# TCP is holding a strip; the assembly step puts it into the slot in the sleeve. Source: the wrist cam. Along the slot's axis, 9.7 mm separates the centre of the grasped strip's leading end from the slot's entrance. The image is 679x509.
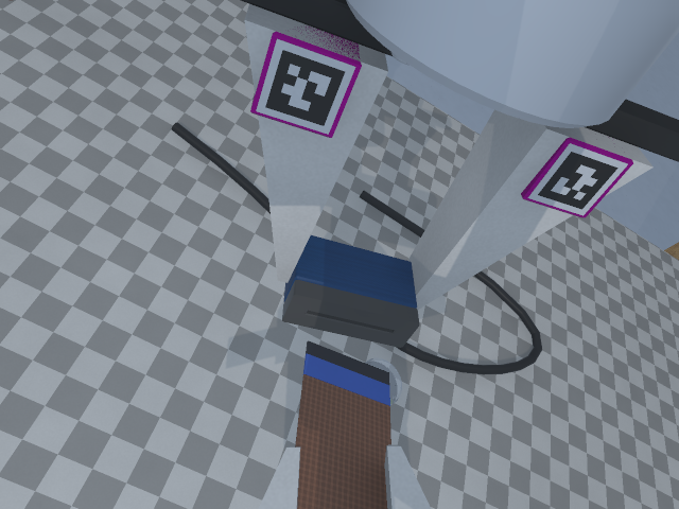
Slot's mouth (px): (351, 322)
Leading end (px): (349, 357)
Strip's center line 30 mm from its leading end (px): (344, 470)
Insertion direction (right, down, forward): [0.00, -0.71, 0.70]
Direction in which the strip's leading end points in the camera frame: [0.04, -0.65, 0.76]
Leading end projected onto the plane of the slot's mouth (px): (348, 326)
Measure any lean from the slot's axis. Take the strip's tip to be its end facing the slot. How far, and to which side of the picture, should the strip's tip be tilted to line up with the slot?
2° to the left
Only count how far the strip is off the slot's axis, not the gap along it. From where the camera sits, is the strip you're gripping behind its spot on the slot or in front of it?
Behind
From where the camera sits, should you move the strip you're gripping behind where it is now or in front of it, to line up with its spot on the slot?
In front
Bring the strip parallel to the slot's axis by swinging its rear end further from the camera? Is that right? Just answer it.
Yes
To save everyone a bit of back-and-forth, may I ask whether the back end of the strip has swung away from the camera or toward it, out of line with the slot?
Toward
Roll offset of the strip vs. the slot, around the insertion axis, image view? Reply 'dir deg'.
cw 9
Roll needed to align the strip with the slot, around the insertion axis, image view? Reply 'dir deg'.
ccw 9
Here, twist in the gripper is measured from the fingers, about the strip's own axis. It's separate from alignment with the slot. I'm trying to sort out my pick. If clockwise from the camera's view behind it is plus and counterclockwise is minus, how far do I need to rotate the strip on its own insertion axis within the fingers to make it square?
-30°
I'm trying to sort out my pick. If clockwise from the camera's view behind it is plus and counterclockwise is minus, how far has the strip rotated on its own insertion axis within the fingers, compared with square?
30°
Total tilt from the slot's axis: 5 deg
